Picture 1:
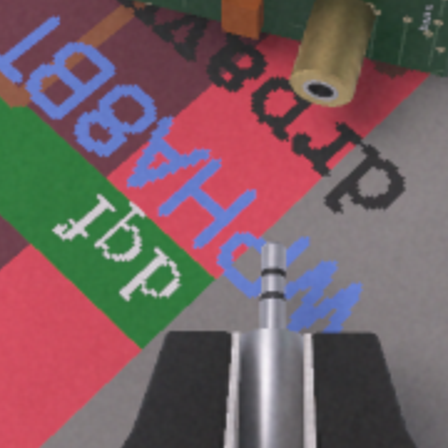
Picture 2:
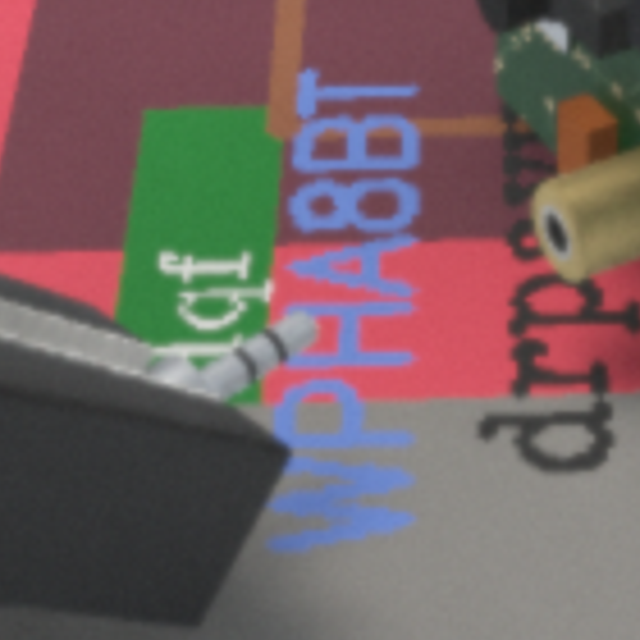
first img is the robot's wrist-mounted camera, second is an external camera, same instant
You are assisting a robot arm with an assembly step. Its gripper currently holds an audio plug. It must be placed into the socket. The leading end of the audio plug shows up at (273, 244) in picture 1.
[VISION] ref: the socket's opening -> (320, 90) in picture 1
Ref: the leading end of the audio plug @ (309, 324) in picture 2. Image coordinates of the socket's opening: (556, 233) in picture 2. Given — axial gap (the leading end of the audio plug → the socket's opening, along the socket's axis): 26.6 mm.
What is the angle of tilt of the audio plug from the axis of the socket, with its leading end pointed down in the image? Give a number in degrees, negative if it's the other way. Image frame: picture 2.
-11
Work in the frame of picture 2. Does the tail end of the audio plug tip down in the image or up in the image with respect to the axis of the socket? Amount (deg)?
down, 11°
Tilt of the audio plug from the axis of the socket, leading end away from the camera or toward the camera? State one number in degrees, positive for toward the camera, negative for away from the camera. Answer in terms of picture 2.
-10
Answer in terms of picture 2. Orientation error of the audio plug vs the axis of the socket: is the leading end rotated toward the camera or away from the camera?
away
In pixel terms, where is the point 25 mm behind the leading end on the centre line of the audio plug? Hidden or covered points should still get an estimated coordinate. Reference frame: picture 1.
(271, 416)
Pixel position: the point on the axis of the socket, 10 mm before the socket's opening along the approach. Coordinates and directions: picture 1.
(303, 146)
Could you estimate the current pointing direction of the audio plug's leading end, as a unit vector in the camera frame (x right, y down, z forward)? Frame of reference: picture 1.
[-0.01, -0.90, 0.44]
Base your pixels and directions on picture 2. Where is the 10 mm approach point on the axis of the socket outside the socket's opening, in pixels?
(466, 266)
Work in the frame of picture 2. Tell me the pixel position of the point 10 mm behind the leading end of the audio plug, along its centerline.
(225, 376)
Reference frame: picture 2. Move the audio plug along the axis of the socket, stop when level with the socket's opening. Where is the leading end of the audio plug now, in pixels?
(556, 233)
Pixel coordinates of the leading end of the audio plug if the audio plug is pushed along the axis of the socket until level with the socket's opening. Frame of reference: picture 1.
(320, 90)
